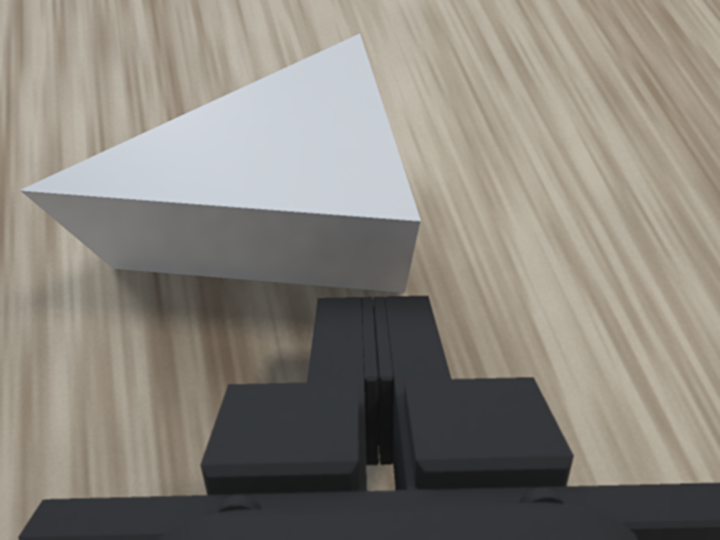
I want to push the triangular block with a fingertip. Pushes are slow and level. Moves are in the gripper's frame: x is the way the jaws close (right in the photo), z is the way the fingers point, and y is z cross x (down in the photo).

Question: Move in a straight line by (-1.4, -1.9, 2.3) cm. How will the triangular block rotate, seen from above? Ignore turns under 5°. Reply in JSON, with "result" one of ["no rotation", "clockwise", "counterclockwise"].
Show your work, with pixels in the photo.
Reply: The push goes from (373, 335) to (315, 221).
In the photo, it goes mostly up.
The center of mass is at (284, 192). Projected to the push's height, it's at (286, 202).
The push's line passes right of the center of mass.
Pushing up, right of the center of mass, turns it counterclockwise.
Answer: {"result": "counterclockwise"}
